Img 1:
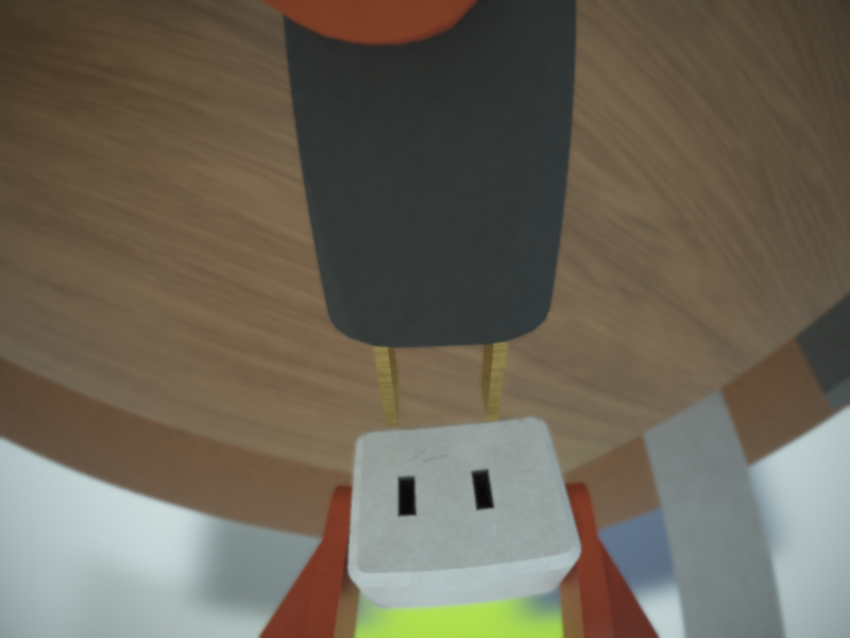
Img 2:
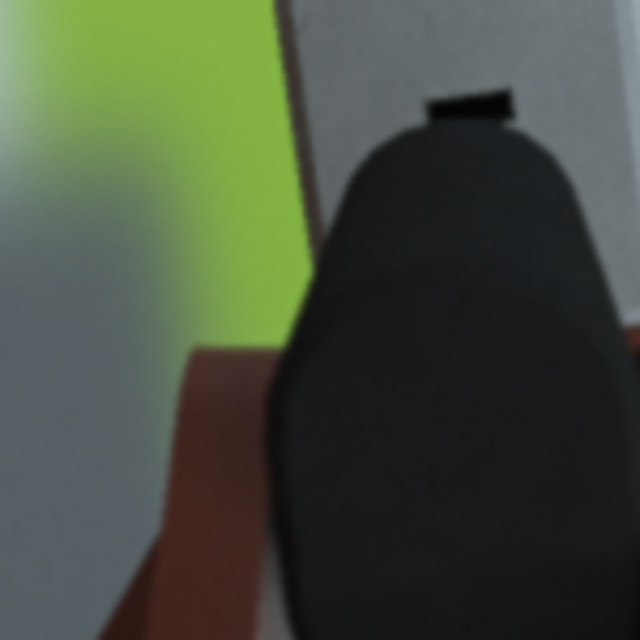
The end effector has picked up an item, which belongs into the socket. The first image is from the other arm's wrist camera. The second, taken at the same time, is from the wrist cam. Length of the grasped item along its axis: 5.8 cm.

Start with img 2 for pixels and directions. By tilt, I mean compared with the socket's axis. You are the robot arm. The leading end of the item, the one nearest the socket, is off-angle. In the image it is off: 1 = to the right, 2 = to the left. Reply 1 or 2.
1
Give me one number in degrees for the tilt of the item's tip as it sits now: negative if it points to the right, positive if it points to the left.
-2°
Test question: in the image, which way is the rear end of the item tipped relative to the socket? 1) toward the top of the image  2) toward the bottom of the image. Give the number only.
1
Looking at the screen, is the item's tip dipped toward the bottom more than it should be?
Yes
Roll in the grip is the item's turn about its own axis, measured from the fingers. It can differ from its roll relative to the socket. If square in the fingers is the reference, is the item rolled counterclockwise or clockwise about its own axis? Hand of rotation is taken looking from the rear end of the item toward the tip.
counterclockwise
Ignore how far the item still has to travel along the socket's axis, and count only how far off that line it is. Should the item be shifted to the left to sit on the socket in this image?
No
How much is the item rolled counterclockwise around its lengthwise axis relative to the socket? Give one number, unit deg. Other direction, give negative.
-2
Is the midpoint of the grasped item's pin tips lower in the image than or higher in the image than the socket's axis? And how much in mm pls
0.2 mm higher
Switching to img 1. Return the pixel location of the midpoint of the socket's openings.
(444, 492)
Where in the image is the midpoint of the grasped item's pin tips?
(441, 407)
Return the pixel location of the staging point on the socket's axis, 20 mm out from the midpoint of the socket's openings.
(438, 420)
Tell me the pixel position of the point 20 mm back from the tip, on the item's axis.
(438, 275)
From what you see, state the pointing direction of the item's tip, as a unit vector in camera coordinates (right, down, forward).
[0.04, 0.81, 0.59]
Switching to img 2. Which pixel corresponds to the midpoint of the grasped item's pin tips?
(464, 235)
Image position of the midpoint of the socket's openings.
(479, 180)
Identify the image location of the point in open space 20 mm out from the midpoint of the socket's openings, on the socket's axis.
(489, 236)
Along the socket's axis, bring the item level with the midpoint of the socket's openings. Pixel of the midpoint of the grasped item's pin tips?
(457, 178)
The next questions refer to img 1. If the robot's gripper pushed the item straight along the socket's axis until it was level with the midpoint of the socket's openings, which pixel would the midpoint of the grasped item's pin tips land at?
(446, 483)
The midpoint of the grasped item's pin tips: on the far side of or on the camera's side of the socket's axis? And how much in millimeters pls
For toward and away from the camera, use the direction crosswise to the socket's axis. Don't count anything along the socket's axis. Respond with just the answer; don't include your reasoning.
1.9 mm to the far side
